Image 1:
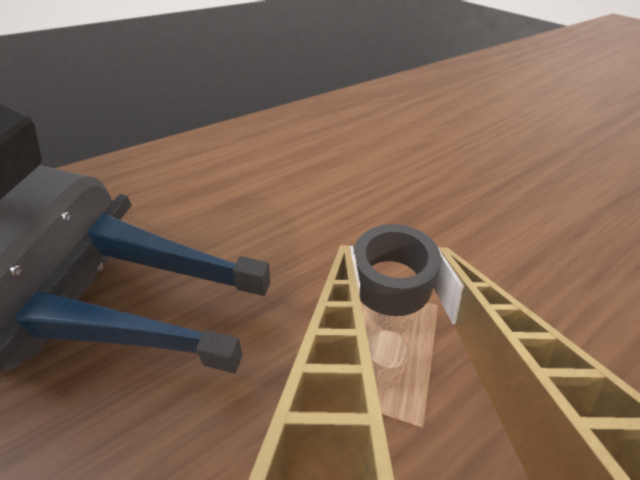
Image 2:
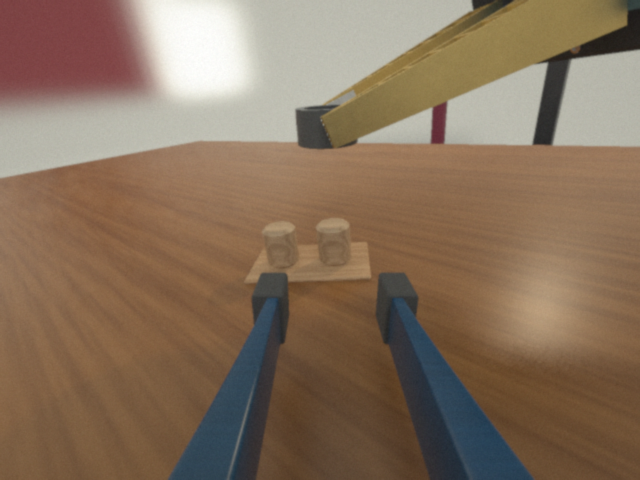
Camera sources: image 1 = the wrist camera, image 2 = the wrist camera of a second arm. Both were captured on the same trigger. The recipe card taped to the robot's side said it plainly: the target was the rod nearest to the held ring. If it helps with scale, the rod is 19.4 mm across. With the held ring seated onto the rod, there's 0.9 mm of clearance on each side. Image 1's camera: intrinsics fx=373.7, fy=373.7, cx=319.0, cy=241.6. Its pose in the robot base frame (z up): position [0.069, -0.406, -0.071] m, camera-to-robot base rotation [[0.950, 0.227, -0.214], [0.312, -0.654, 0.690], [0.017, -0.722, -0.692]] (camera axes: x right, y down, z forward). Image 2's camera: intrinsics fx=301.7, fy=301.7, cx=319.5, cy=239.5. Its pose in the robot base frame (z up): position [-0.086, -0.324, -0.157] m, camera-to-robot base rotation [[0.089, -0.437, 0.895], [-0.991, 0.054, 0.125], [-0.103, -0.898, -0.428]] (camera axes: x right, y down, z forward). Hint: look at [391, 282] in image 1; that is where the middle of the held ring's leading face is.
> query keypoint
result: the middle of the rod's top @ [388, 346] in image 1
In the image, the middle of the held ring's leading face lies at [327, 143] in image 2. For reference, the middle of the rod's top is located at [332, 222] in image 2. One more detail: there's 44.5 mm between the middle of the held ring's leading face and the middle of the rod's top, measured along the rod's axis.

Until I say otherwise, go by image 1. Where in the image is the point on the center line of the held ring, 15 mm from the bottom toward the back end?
[396, 256]
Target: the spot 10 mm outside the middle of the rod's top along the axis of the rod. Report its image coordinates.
[392, 333]
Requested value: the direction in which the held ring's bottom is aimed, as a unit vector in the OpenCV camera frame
[0.04, 0.69, 0.72]
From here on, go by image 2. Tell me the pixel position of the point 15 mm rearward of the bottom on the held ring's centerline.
[326, 110]
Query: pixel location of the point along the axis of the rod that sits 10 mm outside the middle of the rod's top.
[330, 206]
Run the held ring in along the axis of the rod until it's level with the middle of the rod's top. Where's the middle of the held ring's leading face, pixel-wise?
[335, 226]
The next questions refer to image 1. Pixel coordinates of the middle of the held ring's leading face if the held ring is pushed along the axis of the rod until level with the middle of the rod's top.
[377, 346]
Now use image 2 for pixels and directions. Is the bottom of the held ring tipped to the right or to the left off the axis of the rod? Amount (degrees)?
left, 3°
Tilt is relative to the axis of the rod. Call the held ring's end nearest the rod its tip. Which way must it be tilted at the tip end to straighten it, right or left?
right
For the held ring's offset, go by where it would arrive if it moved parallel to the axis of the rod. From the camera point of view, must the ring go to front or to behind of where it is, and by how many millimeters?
To behind, 5.3 mm
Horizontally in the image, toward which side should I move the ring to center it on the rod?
The left.
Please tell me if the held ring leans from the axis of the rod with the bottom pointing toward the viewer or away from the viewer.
away
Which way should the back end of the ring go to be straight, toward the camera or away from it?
Away from the camera, by 2°.
